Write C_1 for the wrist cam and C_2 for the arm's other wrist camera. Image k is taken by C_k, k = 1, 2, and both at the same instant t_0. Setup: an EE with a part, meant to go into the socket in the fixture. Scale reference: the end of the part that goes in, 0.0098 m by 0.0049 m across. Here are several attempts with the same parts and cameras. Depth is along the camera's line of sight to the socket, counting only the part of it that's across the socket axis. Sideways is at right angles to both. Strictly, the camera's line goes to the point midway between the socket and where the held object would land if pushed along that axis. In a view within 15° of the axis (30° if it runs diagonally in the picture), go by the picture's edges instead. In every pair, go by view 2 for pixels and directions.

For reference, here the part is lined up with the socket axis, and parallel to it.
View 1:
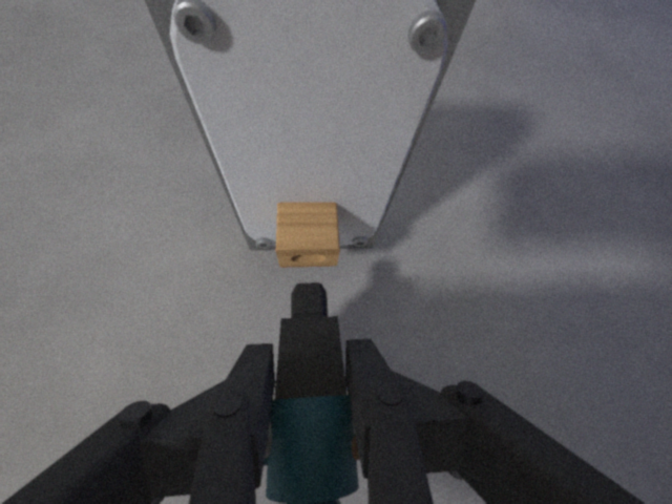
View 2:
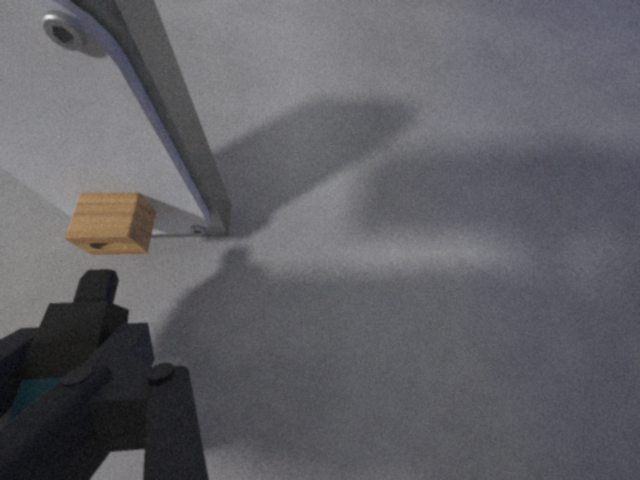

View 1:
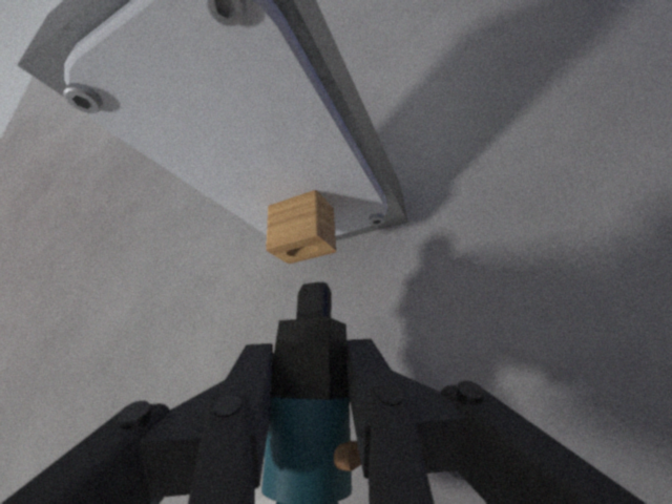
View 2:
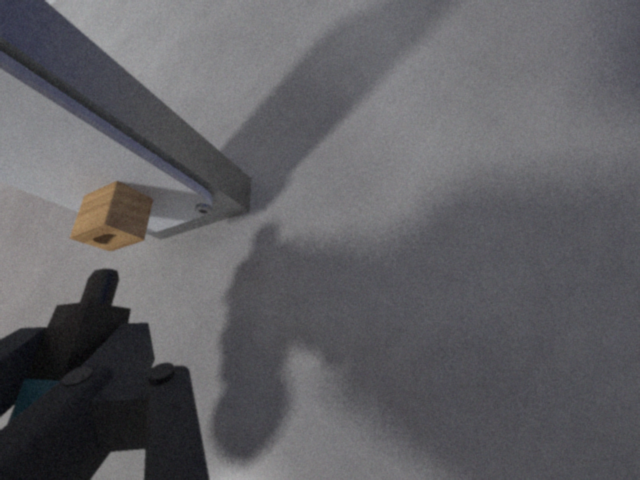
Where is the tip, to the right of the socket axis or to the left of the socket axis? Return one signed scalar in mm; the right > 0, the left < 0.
2

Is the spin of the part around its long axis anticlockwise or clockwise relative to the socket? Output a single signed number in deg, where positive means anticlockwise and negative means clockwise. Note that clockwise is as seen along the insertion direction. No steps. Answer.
-0.9

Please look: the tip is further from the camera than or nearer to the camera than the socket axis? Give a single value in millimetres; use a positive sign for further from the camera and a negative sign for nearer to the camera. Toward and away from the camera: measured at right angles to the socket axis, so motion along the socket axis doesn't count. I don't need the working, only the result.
-4
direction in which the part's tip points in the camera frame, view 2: [0.01, -0.92, 0.40]

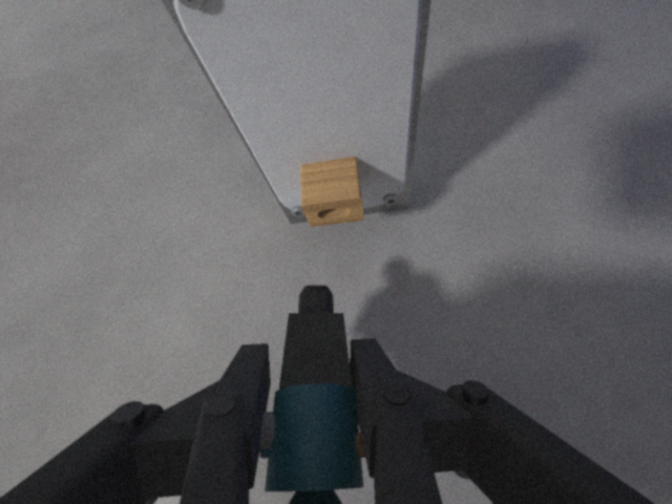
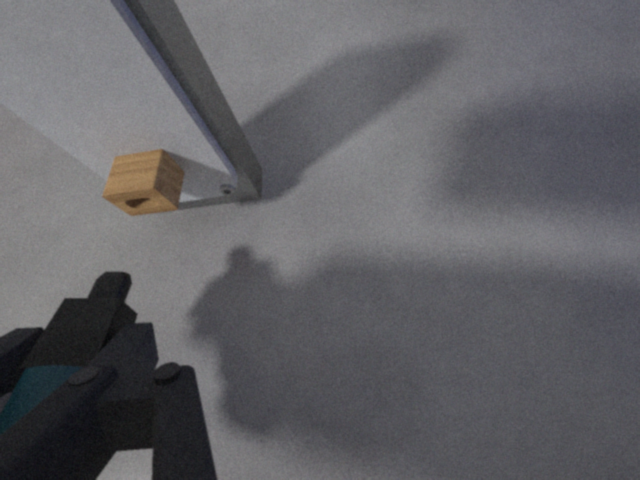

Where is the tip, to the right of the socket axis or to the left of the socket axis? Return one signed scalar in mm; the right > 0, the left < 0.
-2

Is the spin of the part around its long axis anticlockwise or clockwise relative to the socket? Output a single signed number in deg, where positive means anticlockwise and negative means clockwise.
-13.0

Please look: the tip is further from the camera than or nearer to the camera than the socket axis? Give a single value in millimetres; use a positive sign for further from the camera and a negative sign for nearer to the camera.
9
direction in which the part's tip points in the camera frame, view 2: [-0.03, -0.80, 0.60]

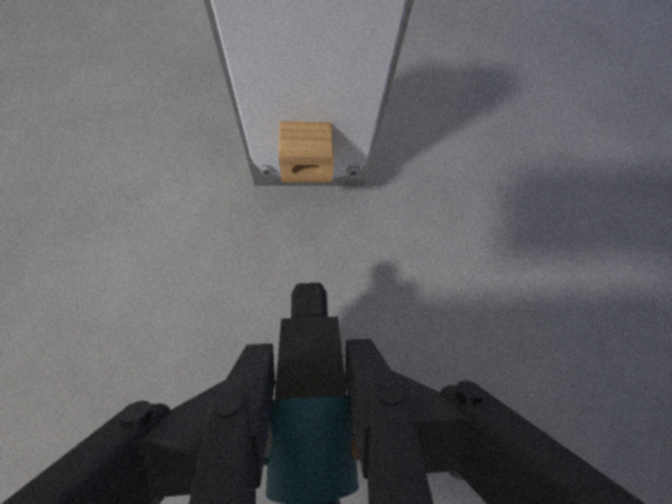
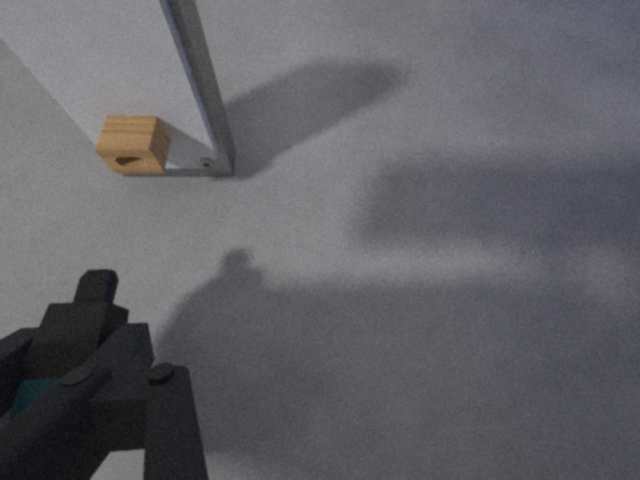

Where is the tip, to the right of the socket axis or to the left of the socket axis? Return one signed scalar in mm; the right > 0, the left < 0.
0

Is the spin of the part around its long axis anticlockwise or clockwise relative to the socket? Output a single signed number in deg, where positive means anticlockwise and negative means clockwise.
0.0

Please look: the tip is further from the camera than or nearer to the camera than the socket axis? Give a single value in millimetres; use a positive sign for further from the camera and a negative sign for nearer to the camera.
0
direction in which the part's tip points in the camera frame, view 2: [-0.06, -0.91, 0.42]

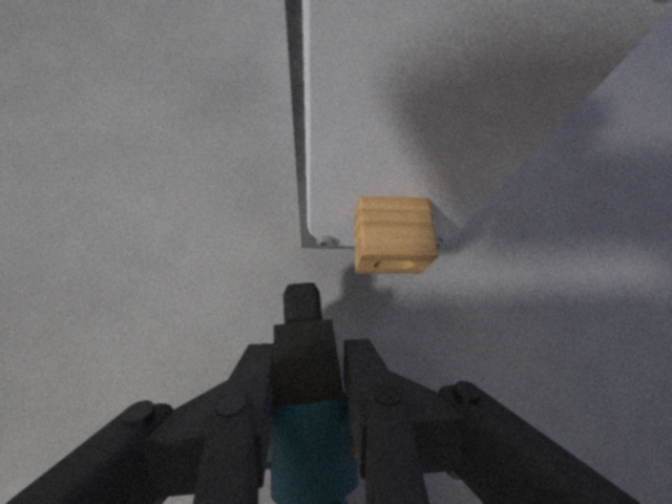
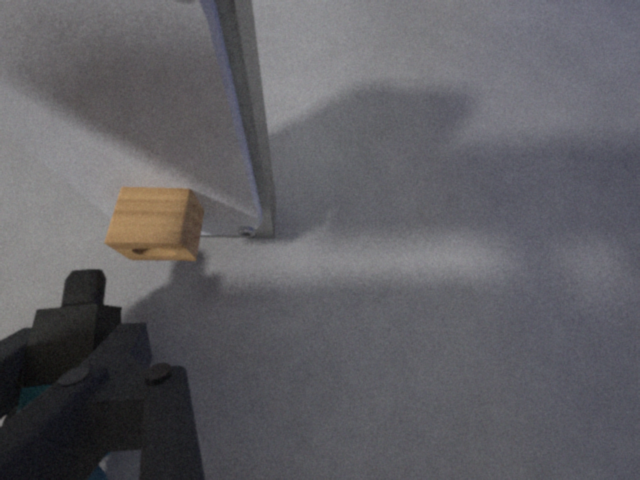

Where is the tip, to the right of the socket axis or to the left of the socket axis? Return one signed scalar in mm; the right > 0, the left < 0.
-13

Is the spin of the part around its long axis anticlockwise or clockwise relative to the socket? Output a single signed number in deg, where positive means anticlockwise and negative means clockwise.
0.0

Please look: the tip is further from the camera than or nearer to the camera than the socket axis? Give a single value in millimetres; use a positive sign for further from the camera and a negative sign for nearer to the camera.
22
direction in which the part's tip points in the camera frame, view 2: [-0.11, -0.95, 0.29]

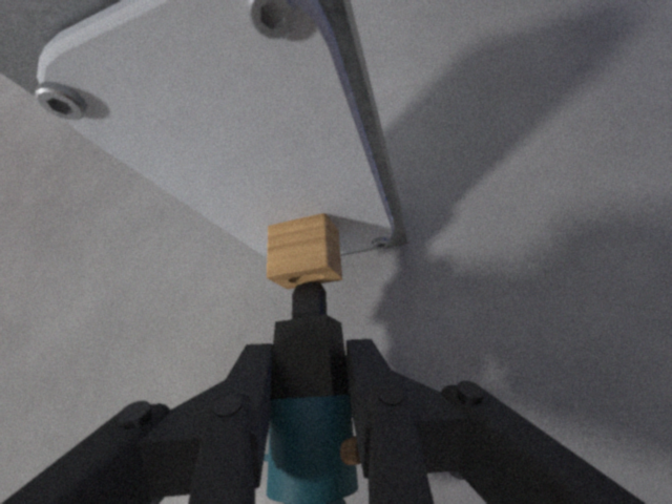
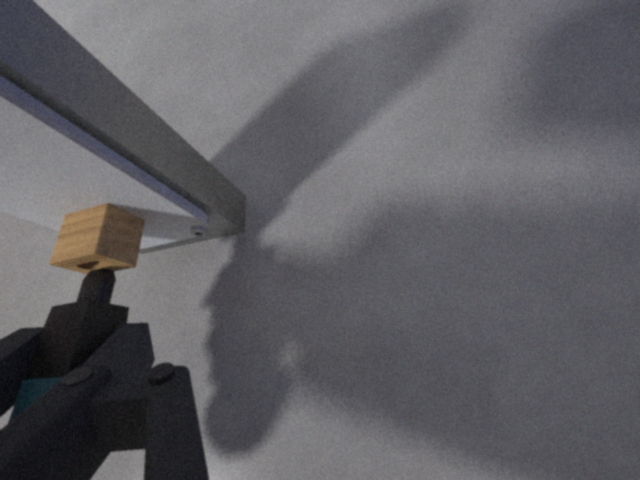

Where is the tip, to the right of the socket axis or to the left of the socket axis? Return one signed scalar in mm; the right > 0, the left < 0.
2

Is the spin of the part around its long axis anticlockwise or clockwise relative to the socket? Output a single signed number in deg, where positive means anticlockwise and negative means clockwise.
2.1

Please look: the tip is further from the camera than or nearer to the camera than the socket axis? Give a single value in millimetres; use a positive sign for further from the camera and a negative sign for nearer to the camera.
2
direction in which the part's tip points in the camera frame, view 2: [-0.06, -0.90, 0.43]
